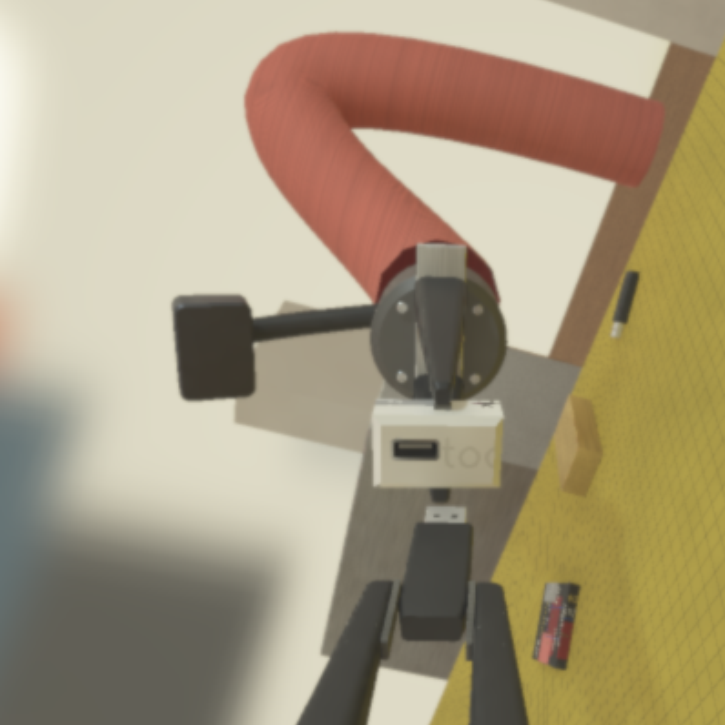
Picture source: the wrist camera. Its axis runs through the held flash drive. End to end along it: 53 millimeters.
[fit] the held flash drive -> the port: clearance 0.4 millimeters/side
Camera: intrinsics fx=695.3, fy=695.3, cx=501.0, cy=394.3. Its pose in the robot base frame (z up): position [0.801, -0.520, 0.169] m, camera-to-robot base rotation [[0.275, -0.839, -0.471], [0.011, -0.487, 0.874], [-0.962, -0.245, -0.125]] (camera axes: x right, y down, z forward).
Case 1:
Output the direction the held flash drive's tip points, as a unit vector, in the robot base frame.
[-0.13, 0.99, -0.03]

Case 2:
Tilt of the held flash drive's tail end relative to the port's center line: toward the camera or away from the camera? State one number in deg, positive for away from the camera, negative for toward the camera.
3

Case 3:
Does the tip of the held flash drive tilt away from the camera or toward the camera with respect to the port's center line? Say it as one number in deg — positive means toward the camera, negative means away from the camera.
3

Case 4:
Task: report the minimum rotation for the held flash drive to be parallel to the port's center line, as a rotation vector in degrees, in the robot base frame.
[4, 1, 4]

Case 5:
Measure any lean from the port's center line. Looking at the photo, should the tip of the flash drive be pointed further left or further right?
It should be pointed further left.

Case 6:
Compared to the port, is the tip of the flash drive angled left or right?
Right.

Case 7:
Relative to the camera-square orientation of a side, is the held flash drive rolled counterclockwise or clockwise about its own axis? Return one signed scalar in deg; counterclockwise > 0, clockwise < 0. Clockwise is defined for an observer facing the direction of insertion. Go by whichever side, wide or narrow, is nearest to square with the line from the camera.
7

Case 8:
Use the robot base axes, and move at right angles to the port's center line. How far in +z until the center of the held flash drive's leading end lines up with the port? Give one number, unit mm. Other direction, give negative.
14.2

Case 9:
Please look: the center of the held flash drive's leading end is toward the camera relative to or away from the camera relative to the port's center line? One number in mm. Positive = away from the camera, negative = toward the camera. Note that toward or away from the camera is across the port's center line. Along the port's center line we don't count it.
20.6

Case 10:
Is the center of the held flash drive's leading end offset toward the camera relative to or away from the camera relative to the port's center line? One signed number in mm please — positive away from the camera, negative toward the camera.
20.6

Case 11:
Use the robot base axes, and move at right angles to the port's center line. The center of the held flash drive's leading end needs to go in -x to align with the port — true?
No

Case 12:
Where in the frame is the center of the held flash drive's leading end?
[447, 512]

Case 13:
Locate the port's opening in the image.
[415, 449]

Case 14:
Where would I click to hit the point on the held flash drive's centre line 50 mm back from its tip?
[432, 621]

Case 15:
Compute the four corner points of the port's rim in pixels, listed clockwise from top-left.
[393, 441], [436, 441], [436, 457], [393, 457]

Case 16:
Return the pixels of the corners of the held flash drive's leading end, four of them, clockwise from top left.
[427, 505], [466, 506], [466, 519], [427, 518]

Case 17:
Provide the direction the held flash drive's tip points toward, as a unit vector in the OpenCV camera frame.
[0.00, -0.36, 0.93]

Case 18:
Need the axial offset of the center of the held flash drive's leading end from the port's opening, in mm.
0.7 mm

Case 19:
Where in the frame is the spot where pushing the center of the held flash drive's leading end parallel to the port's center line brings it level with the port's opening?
[447, 511]
